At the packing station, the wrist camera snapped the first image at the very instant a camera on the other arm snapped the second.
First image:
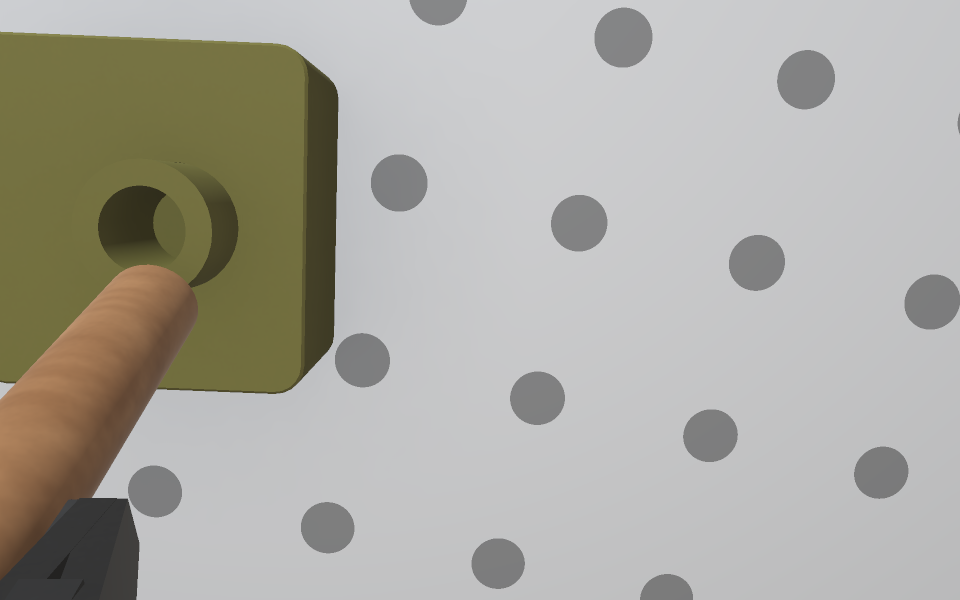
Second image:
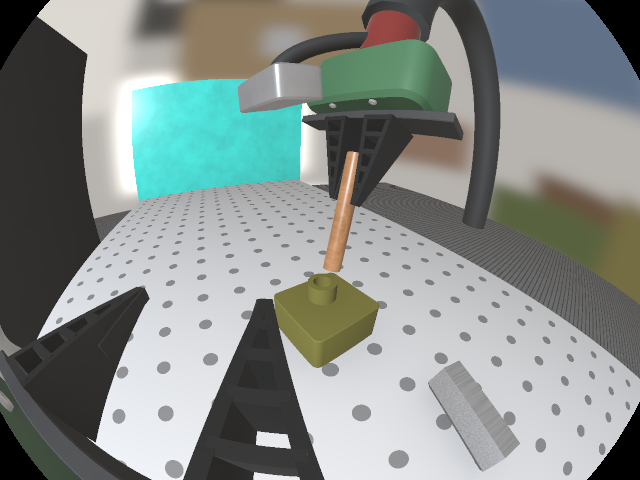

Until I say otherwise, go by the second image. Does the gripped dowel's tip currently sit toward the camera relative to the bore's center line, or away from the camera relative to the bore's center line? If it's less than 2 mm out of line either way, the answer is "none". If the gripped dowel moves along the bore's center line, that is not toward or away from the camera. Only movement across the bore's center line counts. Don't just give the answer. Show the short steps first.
The second image: tip at [331, 268], bore at [322, 281]
The first image: tip at [152, 305], bore at [141, 229]
Let g be the gap along the axis, d the offset away from the second image's camera, and s the offset to the right in the second image
s ≈ 5.6 mm
In the second image it looks 9.2 mm out along the axis: 0.82 g + 0.58 d - 0.01 s = 9.2
In the first image it looks 0.2 mm out along the axis: 0.4 g - 0.59 d + 0.7 s = 0.2
Solving: g = 4.6 mm, d = 9.4 mm
=> away
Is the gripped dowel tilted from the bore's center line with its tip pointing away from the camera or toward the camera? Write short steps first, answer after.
If it were straight, the gripped dowel would be seen about 58° from end-on
It's seen about 73° from end-on
Its back end leans 73 - 58 = 15° away from the camera, so its tip points toward the camera
=> toward
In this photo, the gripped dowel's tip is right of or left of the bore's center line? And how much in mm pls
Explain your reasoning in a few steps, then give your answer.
Tip at [331, 268], bore at [322, 281]
Gap along the axis ≈ 4.7 mm
Pushed straight in, it lands at [331, 274]
Its miss has a component of 8.0 px right
Scale that way ≈ 1.43 px/mm
Offset = 8.0 / 1.43 = 5.6 mm
=> right, 5.6 mm
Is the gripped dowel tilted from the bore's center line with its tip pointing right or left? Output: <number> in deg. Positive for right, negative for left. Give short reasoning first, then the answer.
Tip at [331, 268]
50 mm back along its center line: [347, 198]
If it were straight, that would be at [336, 199]
The difference has a component of 11.5 px right
At about 1.55 px/mm, that's 11.5 / 1.55 = 7.4 mm
Its back end leans asin(7.4 / 50) = 9° that way, so its tip points left
=> -9
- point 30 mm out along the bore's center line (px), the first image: [22, 242]
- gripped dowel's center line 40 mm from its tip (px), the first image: [21, 479]
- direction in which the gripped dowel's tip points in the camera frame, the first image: [-0.07, -0.39, 0.92]
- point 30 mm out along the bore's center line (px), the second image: [324, 241]
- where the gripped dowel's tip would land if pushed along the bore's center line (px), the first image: [165, 301]
